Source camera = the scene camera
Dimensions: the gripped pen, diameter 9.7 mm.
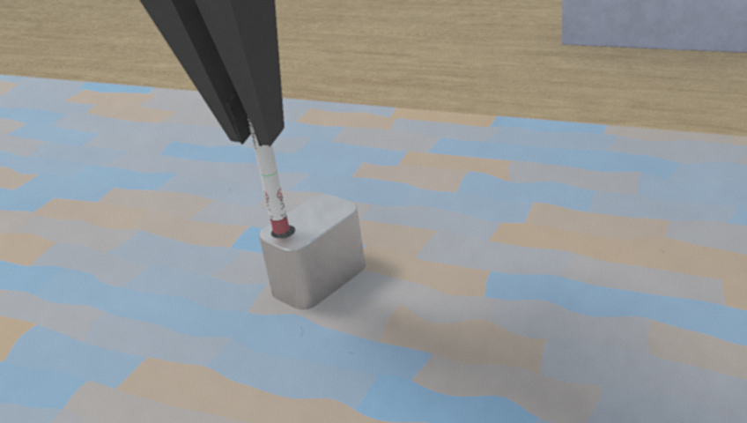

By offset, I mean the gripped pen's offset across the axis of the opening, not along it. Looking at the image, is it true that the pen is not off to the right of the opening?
Yes
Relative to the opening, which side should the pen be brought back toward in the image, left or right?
Right
